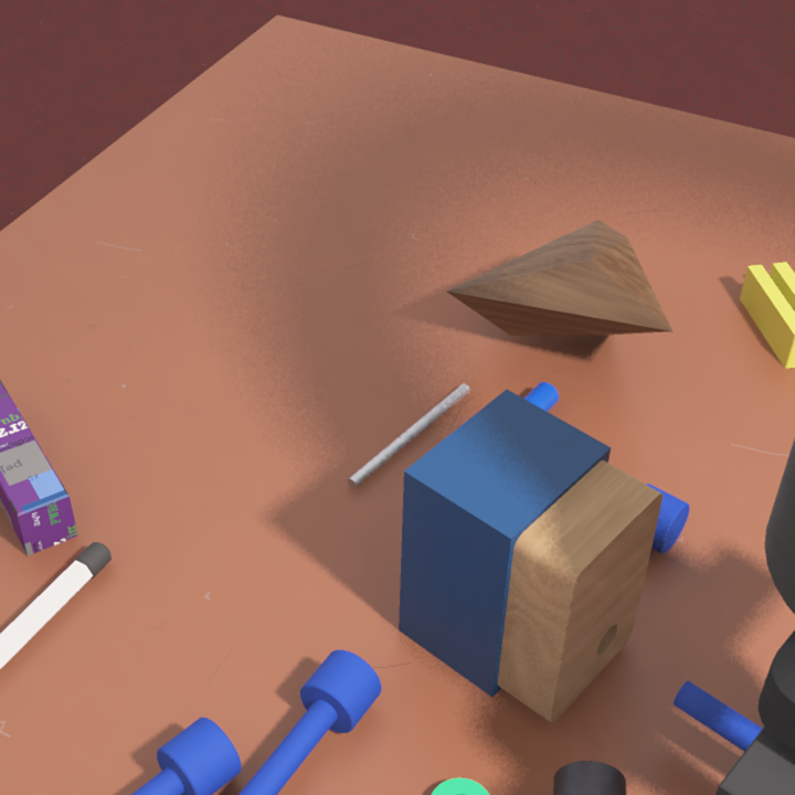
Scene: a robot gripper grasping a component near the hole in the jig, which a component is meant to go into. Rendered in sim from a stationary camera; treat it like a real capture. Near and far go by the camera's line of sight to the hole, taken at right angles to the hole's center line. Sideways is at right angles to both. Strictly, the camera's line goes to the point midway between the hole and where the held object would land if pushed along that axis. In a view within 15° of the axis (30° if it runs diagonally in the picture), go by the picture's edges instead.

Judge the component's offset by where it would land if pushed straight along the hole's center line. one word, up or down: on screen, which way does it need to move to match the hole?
up
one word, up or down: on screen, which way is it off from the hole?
down
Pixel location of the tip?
[681, 692]
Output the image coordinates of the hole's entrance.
[607, 639]
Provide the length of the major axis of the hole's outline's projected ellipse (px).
36
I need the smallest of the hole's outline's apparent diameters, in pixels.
10
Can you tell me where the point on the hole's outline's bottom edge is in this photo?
[597, 655]
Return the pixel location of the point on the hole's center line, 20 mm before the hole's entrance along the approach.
[661, 675]
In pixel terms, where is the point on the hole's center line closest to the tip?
[685, 690]
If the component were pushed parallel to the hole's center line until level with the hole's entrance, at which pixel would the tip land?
[602, 641]
